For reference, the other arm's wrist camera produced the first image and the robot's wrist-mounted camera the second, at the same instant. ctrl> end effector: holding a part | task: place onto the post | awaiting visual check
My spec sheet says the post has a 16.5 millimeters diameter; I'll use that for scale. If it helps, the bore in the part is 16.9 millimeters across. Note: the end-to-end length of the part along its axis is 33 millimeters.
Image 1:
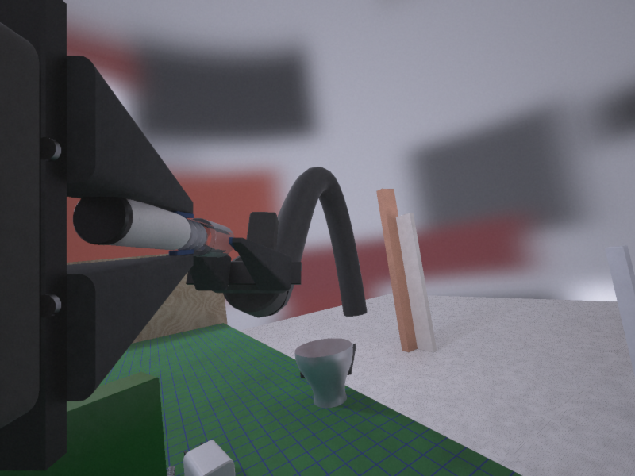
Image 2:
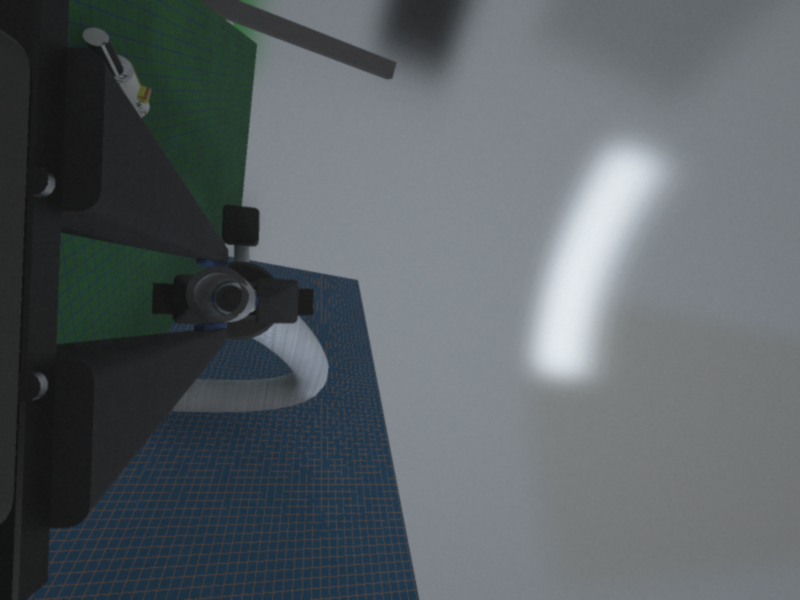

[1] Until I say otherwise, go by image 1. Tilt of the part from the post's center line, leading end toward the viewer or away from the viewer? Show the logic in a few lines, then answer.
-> Leading end at (196, 237)
30 mm back along its center line: (217, 240)
If it were straight, that would be at (216, 241)
The difference has a component of 1.5 px toward the viewer
At about 1.46 px/mm, that's 1.5 / 1.46 = 1.0 mm
Its tail end leans asin(1.0 / 30) = 2° that way, so its leading end points away from the viewer
Answer: Away

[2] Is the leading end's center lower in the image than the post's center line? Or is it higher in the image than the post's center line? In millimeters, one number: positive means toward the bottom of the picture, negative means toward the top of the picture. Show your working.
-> Leading end at (196, 237), post at (196, 236)
Gap along the axis ≈ 0.5 mm
Pushed straight on, it lands at (196, 236)
Its miss has a component of 0.0 px toward the bottom of the picture
Scale that way ≈ 1.76 px/mm
Offset = 0.0 / 1.76 = 0.0 mm
Answer: 0.0

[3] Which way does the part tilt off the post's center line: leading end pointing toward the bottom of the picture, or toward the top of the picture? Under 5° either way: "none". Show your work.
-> Leading end at (196, 237)
30 mm back along its center line: (217, 240)
If it were straight, that would be at (216, 241)
The difference has a component of 0.4 px toward the top of the picture
At about 1.47 px/mm, that's 0.4 / 1.47 = 0.3 mm
Its tail end leans asin(0.3 / 30) = 1° that way, so its leading end points toward the bottom of the picture
Answer: none
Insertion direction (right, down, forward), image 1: [0.00, -0.09, -1.00]
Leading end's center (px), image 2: (230, 298)
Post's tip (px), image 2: (230, 298)
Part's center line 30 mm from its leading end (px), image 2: (219, 294)
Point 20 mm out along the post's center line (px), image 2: (223, 298)
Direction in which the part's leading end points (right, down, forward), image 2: [-0.32, 0.04, 0.95]
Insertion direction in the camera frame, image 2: [-0.31, 0.01, 0.95]
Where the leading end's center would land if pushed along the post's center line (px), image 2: (230, 298)

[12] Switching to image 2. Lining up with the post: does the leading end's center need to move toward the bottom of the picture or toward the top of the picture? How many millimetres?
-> Down, 0.1 mm
